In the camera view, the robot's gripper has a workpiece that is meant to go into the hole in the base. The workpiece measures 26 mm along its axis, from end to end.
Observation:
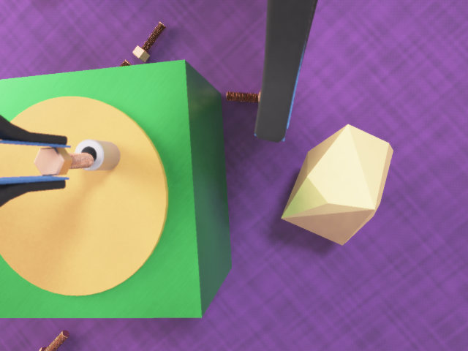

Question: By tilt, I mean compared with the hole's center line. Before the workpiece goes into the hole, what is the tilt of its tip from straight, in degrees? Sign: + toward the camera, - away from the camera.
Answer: -2°
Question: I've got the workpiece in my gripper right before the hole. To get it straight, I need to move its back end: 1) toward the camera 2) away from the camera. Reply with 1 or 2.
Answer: 2
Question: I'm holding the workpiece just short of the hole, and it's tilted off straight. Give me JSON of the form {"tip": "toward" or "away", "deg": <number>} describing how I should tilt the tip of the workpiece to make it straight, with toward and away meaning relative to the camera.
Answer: {"tip": "toward", "deg": 2}
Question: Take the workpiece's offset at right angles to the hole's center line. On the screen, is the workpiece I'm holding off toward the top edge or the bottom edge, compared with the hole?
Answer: bottom
